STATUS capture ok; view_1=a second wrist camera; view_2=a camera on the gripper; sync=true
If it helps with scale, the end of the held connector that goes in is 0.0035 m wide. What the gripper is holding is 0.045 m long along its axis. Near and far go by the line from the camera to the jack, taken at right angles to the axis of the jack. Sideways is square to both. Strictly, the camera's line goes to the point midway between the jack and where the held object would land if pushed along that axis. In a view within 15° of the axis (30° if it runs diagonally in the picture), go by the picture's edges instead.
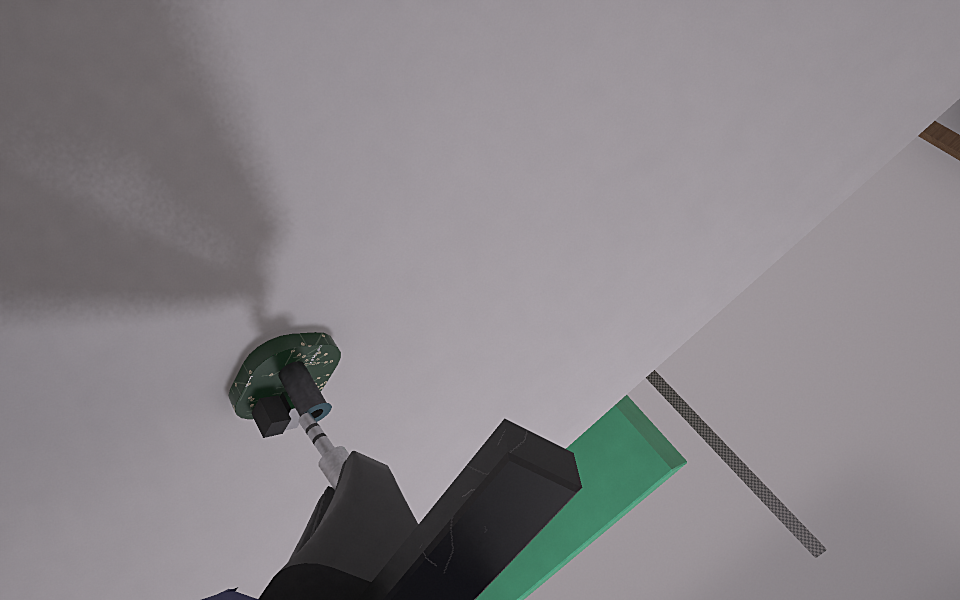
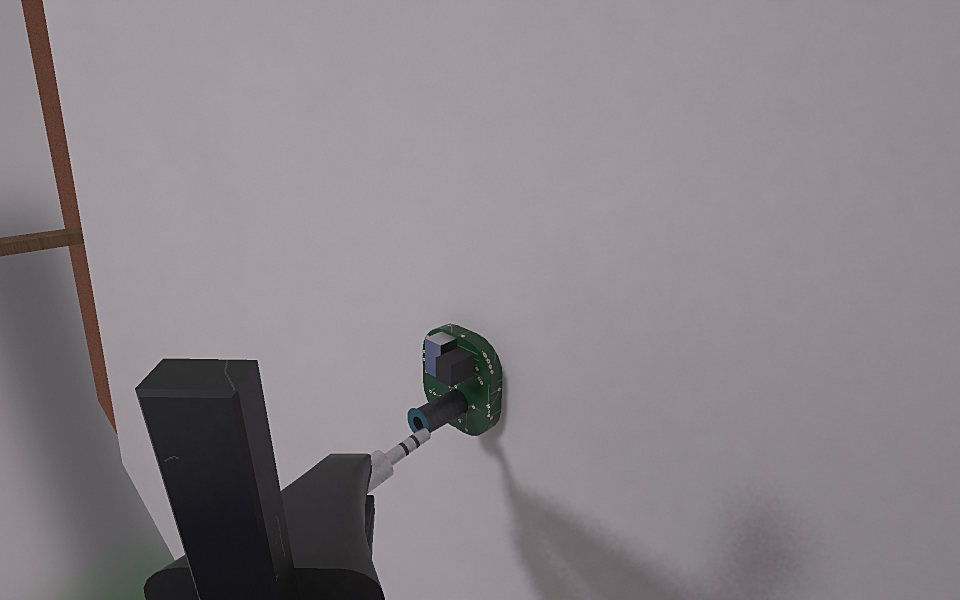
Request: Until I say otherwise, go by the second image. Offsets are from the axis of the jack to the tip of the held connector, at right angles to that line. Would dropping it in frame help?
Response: No
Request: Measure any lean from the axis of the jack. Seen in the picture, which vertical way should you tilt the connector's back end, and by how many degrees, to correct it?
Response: Up, 5°
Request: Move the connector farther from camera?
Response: Yes
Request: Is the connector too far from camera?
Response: No
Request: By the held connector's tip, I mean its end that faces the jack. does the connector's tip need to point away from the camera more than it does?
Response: yes
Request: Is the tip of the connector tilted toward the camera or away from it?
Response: toward
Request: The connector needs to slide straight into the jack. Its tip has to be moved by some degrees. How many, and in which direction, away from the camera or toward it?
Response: 5 degrees, away from the camera.
